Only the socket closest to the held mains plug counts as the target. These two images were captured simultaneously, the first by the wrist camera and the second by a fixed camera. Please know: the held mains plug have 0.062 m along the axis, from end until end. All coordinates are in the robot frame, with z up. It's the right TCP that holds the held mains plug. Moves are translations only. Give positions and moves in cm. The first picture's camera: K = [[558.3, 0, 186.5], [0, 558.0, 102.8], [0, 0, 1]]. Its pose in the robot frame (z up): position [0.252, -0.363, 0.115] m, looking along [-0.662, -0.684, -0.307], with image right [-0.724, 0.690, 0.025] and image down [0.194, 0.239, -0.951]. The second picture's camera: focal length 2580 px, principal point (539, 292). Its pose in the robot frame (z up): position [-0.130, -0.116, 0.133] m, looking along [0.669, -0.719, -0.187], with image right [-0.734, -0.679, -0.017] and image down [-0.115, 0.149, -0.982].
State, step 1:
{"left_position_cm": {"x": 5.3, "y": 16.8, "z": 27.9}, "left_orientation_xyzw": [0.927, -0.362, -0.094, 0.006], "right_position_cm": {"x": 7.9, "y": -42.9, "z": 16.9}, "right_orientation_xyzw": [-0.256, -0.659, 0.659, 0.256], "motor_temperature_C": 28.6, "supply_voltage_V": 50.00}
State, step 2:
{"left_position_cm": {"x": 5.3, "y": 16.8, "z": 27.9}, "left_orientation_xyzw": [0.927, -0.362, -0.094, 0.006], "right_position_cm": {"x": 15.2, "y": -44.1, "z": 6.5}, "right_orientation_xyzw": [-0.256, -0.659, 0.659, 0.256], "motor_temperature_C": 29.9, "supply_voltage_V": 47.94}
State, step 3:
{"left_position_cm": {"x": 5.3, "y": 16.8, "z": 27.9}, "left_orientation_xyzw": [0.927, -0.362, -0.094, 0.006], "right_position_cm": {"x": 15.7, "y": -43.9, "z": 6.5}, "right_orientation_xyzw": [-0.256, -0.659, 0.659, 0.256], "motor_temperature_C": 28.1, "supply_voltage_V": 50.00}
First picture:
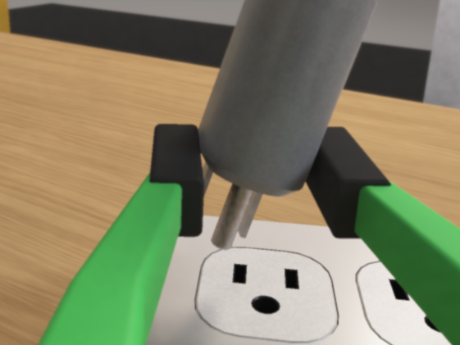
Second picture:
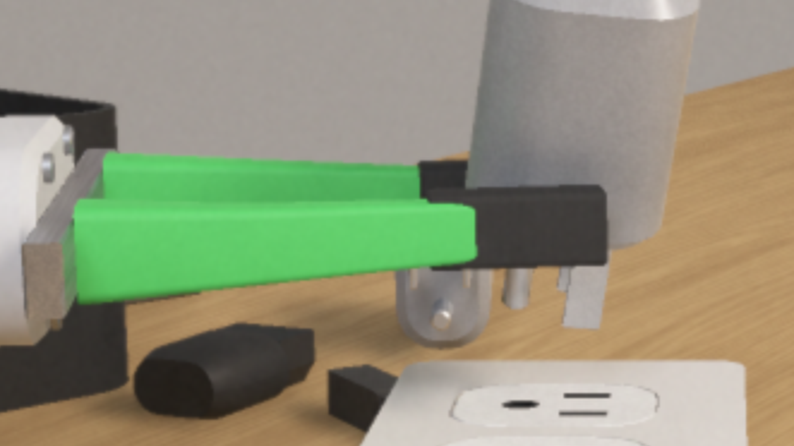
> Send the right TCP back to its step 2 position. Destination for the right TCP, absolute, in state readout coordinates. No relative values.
{"x": 15.2, "y": -44.1, "z": 6.5}
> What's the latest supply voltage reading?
50.00 V
